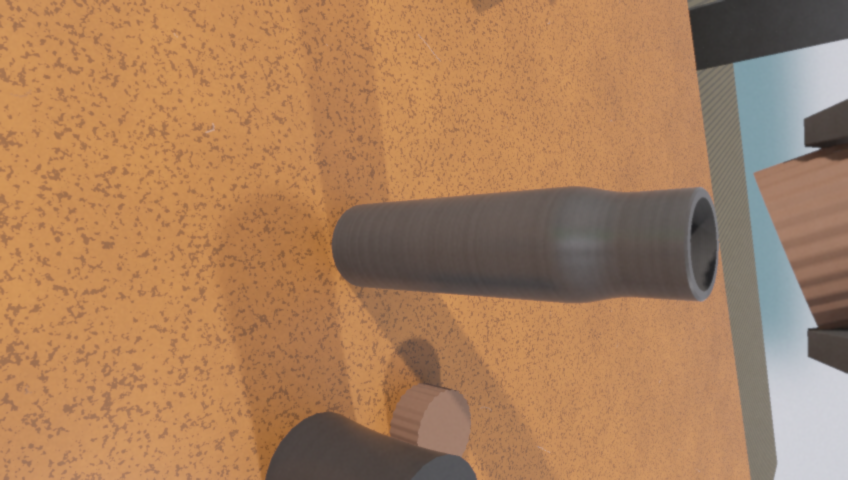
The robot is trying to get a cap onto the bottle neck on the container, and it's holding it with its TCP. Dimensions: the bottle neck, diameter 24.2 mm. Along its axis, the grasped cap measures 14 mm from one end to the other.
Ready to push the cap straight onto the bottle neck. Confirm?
No. Tilt the cap's rear end 18.6 deg down in the image and 7.0 deg towards the camera, pivoting on its leading end. Shift the cap 1 mm up in the image and 5 mm away from the camera. Then guide it straight on.
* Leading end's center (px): [786, 250]
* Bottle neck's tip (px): [704, 244]
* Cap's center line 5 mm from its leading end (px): [818, 241]
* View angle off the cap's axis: 89.1 deg
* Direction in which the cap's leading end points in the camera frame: [-0.77, 0.33, 0.55]
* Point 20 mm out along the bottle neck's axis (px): [823, 243]
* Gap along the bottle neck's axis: 15 mm
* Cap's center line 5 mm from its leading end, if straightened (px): [819, 250]
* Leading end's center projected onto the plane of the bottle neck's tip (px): [697, 249]
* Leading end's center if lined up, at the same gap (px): [790, 243]
